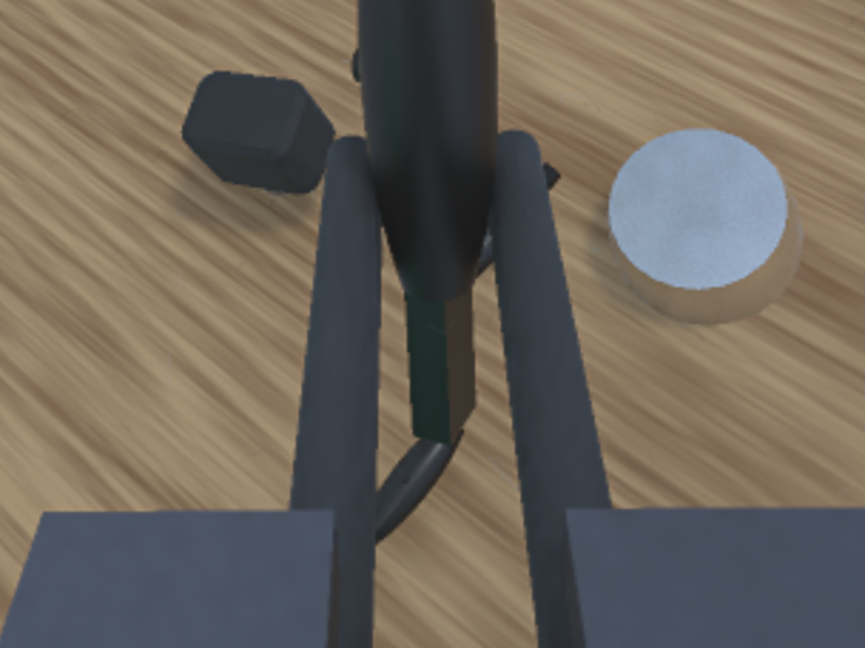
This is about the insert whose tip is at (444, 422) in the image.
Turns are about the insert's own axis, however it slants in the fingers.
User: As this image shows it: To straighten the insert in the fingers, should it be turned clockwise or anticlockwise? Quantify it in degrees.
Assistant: 24° anticlockwise

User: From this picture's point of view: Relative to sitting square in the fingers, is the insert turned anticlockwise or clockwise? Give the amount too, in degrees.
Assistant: 24° clockwise
